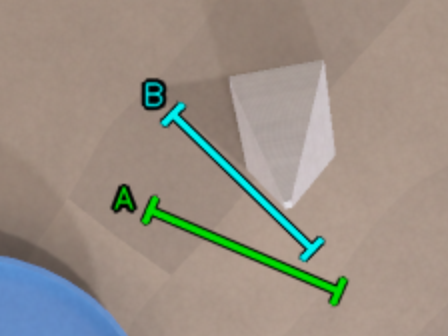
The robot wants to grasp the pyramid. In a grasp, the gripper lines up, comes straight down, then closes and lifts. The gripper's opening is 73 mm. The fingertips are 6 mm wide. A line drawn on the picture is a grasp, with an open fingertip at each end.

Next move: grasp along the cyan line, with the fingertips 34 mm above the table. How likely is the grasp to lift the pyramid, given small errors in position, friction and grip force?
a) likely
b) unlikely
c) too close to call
b
